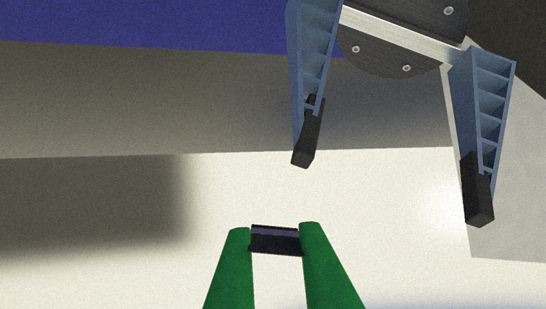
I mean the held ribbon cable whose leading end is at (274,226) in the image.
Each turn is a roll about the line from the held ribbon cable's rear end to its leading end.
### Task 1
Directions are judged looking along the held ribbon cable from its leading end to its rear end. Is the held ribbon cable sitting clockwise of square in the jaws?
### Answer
No

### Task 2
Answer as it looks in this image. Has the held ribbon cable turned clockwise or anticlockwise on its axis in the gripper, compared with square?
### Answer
Clockwise

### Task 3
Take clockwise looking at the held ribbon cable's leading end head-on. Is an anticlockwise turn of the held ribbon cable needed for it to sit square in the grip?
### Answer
No
